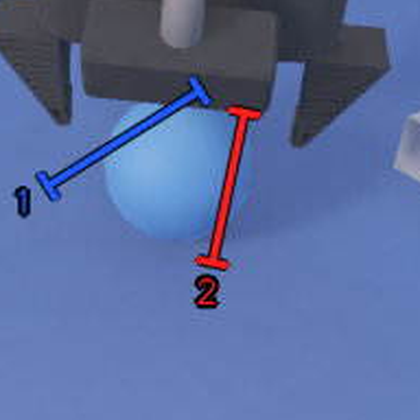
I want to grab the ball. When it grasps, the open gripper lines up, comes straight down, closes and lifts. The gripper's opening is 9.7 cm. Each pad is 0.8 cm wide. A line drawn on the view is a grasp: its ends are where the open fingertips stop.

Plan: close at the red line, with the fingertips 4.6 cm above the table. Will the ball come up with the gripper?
No.
